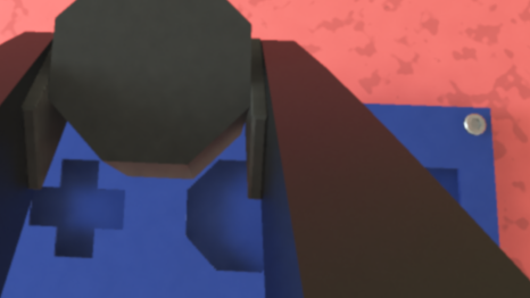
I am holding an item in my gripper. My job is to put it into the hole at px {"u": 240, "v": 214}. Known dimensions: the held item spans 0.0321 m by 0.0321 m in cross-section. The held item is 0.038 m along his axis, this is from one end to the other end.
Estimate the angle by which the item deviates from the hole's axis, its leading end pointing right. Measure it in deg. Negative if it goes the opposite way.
0

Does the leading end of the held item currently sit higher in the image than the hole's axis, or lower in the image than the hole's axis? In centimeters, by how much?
2.21 cm higher
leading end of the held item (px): (164, 99)
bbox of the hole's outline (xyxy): [185, 159, 294, 272]
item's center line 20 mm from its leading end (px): (158, 81)
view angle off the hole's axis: 2°
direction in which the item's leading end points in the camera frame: [0.04, 0.27, 0.96]
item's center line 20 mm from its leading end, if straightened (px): (158, 81)
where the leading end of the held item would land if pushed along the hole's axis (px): (180, 142)
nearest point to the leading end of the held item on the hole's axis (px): (255, 208)
